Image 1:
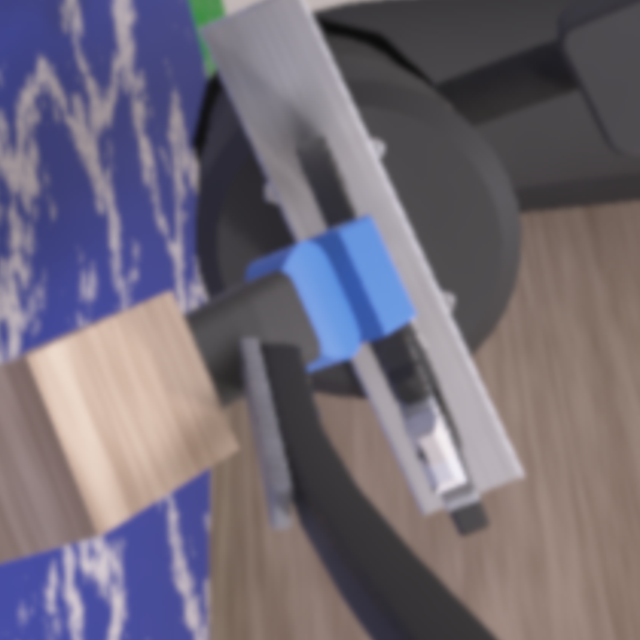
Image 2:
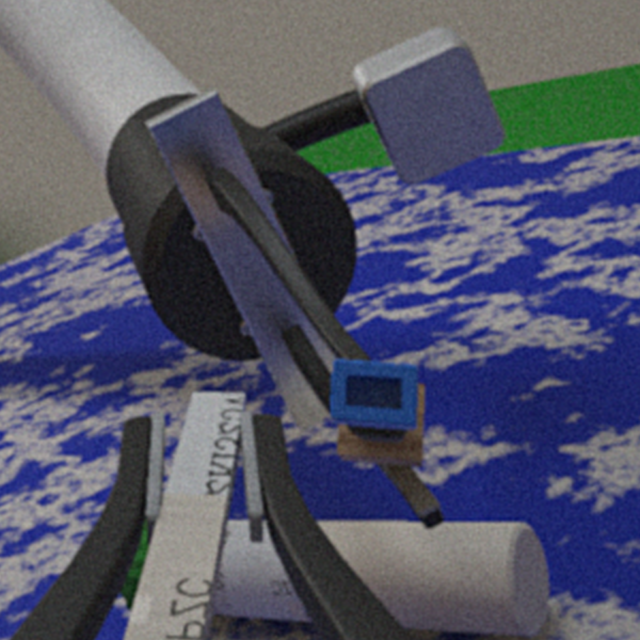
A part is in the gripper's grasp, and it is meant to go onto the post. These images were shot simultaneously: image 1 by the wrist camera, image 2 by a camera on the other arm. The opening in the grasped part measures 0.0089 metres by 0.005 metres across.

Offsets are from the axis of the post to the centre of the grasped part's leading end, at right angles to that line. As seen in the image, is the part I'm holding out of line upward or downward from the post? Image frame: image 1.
upward
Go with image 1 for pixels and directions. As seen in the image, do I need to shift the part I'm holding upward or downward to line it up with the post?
downward
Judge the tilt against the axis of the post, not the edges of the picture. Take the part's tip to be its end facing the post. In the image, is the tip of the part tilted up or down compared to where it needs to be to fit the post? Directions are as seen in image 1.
up
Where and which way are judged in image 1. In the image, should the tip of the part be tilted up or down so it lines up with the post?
down
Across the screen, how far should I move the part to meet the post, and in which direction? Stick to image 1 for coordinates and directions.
8.7 mm to the right
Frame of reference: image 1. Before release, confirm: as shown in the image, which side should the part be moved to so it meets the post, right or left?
Right
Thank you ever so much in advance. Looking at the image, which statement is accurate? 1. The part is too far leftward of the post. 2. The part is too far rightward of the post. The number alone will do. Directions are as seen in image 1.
1
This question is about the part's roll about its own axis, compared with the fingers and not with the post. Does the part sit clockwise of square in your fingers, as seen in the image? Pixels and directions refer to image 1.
No
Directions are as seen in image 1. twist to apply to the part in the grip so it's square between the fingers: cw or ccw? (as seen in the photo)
cw
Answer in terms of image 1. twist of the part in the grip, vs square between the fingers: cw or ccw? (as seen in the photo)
ccw
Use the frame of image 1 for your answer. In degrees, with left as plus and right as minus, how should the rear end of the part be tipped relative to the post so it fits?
-31°
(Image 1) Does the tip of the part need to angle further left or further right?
Further left
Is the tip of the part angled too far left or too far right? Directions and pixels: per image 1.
Too far right
